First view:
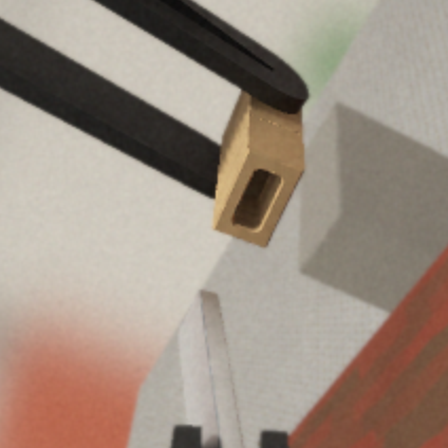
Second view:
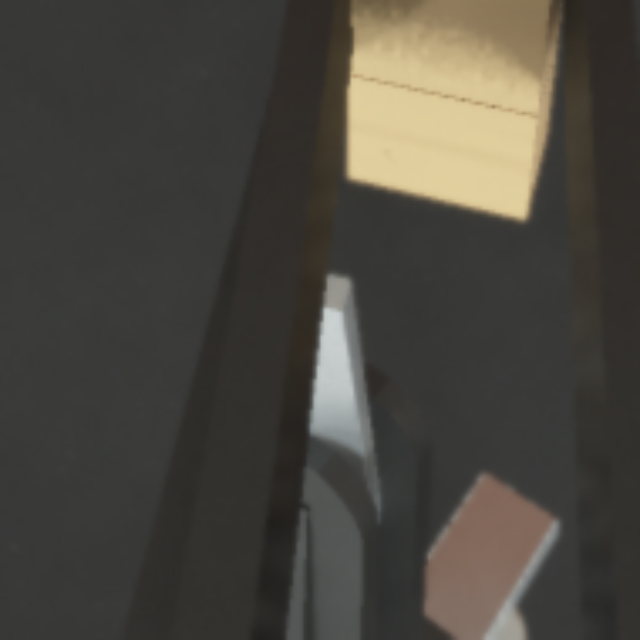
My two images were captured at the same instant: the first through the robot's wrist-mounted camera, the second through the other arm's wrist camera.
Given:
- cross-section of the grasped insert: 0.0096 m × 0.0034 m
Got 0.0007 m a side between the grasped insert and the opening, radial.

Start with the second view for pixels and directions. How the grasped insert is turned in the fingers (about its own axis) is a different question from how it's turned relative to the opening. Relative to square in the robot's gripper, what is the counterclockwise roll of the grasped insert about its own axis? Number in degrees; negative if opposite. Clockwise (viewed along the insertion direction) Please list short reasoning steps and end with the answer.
Across its tip, its midline runs from (253, 275) to (347, 295)
Square in the fingers, that would run from (262, 261) to (339, 310)
So it's rolled about 20° clockwise
=> -20

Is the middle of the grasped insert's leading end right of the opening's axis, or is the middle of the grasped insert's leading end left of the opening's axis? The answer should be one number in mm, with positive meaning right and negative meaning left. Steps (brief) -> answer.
Tip at (300, 285), opening at (448, 158)
Gap along the axis ≈ 17.8 mm
Pushed straight in, it lands at (297, 161)
Its miss has a component of 151.5 px left
Scale that way ≈ 10.97 px/mm
Offset = 151.5 / 10.97 = 13.8 mm
=> -13.8

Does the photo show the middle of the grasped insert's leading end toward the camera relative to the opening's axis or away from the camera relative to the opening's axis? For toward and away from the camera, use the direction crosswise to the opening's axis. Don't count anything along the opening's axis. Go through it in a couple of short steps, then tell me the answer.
The second view: tip at (300, 285), opening at (448, 158)
The first view: tip at (197, 315), opening at (257, 201)
Let g be the gap along the axis, d the offset away from the second view's camera, and s the offset to the right in the second view
s ≈ -13.8 mm
In the second view it looks 13.0 mm out along the axis: 0.66 g - 0.75 d - 0.06 s = 13.0
In the first view it looks 18.0 mm out along the axis: 0.48 g + 0.52 d - 0.71 s = 18.0
Solving: g = 17.7 mm, d = -0.6 mm
=> Toward

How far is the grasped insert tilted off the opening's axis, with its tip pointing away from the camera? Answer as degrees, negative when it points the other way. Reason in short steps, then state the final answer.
Tip at (300, 285)
30 mm back along its center line: (325, 423)
If it were straight, that would be at (304, 458)
The difference has a component of 33.4 px away from the camera
At about 8.55 px/mm, that's 33.4 / 8.55 = 3.9 mm
Its rear end leans asin(3.9 / 30) = 7° that way, so its tip points toward the camera
=> -7

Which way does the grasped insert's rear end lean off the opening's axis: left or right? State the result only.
Right

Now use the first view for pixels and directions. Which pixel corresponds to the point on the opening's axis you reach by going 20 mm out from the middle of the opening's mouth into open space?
(254, 267)

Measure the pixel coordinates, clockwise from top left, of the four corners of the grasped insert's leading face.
(198, 288), (219, 294), (197, 340), (177, 335)

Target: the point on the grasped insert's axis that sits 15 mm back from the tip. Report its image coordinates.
(206, 377)

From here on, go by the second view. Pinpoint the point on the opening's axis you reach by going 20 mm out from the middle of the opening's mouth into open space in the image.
(440, 296)

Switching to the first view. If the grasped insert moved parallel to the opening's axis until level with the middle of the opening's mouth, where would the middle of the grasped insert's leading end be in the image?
(205, 255)

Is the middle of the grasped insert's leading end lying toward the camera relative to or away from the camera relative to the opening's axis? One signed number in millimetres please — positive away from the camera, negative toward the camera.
11.2

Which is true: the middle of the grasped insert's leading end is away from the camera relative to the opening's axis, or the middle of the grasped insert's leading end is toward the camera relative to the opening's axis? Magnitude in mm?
11.2 mm away
